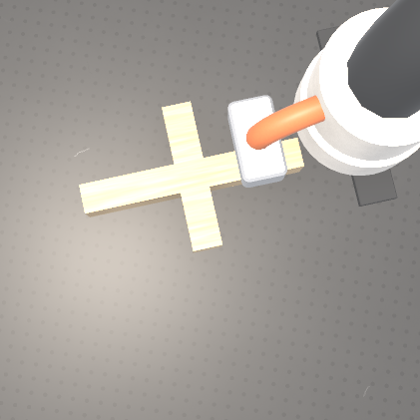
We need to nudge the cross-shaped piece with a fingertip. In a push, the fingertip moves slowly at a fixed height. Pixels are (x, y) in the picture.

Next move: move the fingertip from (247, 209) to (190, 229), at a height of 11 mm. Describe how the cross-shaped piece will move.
It slides, and turns clockwise by about 20° (seen from above).
